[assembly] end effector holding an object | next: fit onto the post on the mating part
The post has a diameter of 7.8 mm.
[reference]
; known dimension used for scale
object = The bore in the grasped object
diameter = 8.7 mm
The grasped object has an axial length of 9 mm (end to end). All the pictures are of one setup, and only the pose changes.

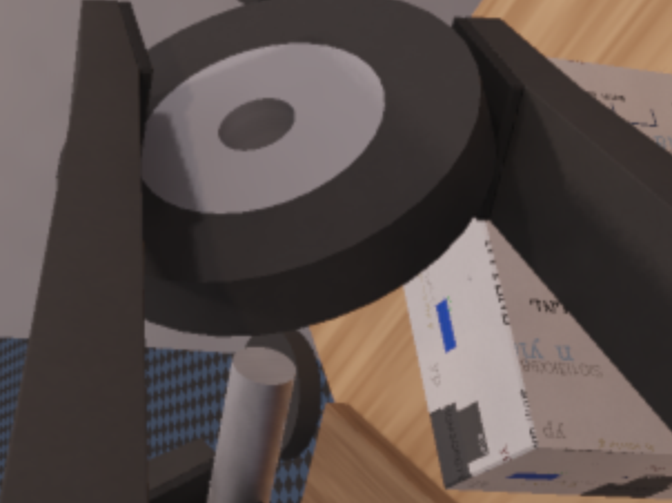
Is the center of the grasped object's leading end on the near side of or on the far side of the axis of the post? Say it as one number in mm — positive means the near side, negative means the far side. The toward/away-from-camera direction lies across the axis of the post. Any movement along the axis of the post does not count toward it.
+2
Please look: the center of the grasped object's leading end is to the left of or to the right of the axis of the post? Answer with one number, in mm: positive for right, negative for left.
-2
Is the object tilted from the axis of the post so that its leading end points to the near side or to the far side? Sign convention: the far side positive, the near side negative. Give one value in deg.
+17
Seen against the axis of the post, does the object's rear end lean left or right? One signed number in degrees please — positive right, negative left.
-23
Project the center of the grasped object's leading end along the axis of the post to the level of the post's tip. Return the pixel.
[244, 368]

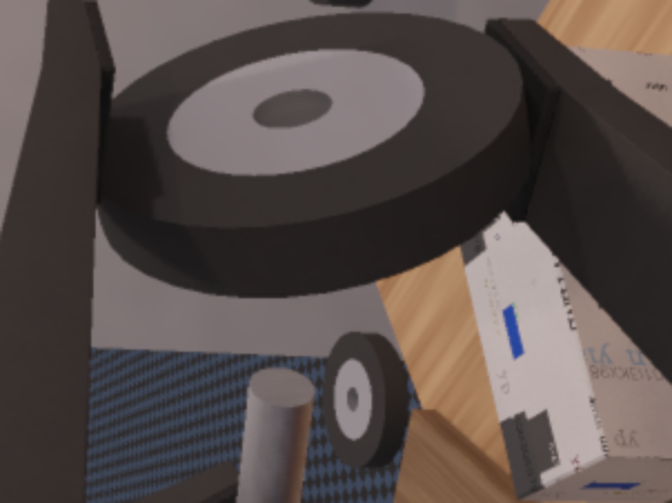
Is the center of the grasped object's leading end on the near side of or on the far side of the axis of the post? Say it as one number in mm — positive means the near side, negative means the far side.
-2
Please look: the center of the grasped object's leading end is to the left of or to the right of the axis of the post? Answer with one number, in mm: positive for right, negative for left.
0
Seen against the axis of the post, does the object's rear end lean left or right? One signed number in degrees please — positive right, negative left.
-16
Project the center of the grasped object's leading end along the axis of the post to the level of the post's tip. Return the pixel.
[284, 378]

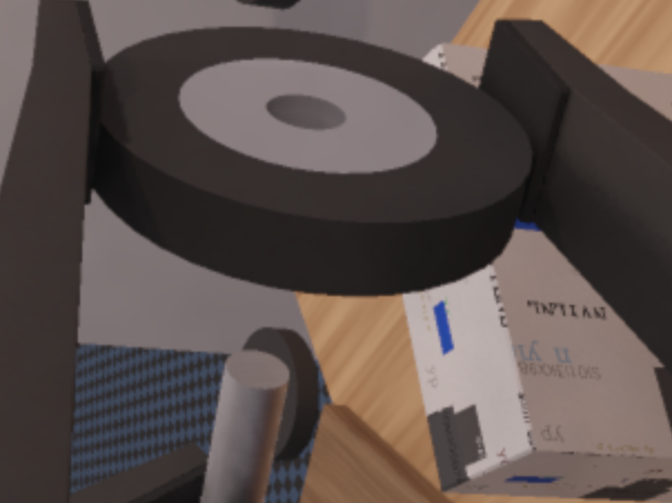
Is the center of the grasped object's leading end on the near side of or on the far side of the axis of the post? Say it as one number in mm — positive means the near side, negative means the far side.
0
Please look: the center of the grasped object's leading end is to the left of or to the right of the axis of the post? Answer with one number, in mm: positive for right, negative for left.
0
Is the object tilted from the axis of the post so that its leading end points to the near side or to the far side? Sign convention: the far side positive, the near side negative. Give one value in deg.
0
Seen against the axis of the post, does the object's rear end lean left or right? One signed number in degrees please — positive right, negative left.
0
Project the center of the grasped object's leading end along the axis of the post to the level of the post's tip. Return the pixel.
[257, 369]

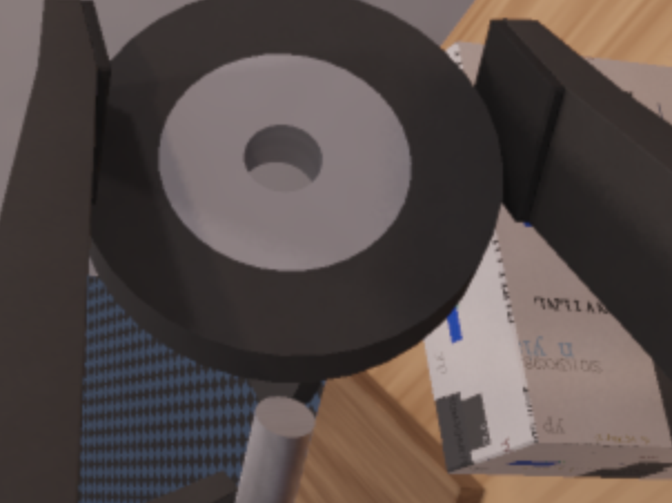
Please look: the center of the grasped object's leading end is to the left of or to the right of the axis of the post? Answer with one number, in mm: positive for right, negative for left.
-7
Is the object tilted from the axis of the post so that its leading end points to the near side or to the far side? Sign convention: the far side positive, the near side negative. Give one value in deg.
+30
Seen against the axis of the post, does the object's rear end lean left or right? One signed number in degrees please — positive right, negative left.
-1
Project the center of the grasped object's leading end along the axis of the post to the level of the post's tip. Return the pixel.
[231, 413]

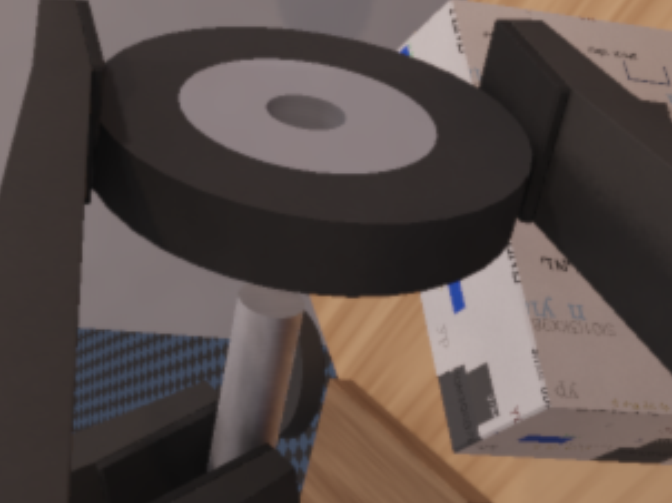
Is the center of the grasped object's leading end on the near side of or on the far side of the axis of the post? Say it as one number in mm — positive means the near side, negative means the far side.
0
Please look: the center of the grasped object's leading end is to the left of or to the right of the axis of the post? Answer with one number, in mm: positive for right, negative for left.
0
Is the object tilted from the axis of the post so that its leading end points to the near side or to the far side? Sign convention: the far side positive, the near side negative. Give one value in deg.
0
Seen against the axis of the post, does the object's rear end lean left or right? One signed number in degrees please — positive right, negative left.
0
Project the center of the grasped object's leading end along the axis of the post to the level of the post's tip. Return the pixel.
[270, 297]

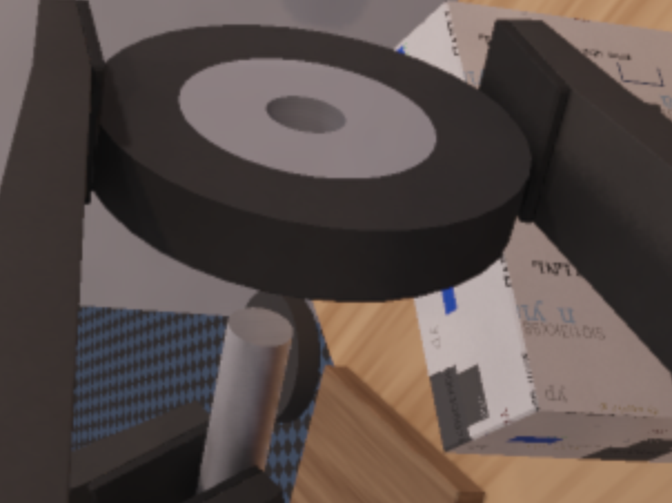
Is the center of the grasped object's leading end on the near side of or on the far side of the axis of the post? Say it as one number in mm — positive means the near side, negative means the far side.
0
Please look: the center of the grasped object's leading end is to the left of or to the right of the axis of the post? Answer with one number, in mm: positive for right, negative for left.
0
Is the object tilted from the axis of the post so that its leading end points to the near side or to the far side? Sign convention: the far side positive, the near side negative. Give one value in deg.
0
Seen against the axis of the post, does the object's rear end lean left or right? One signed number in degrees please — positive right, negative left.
0
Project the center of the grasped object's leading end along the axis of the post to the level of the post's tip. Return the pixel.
[263, 326]

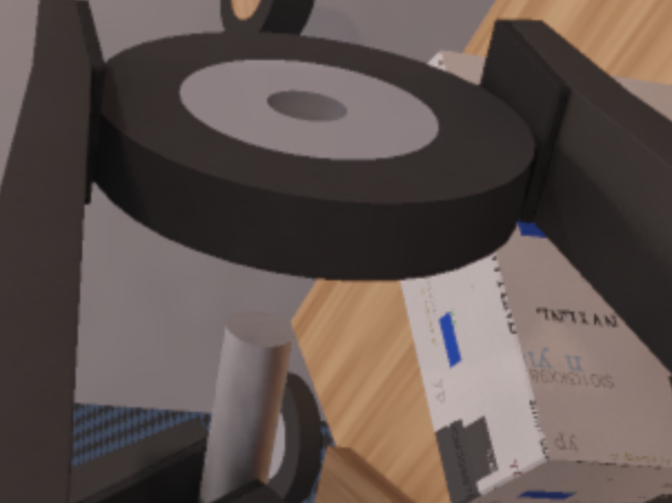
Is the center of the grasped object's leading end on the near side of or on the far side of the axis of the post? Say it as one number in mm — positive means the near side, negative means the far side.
-4
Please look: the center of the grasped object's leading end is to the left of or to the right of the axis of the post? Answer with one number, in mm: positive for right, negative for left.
+1
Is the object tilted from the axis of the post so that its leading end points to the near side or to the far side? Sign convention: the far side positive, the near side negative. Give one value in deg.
0
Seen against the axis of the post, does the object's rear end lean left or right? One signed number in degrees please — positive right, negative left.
0
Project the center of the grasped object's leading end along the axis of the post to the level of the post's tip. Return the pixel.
[271, 315]

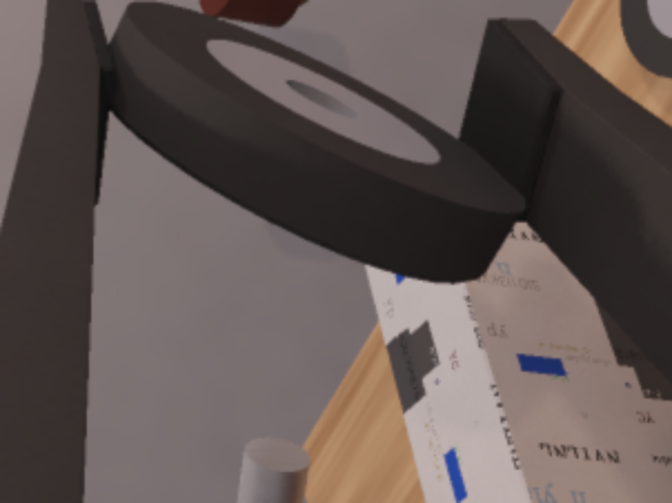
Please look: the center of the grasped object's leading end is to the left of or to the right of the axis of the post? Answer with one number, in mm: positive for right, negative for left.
-4
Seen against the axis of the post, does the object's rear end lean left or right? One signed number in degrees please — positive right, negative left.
+20
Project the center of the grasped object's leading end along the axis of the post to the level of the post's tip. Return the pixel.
[244, 451]
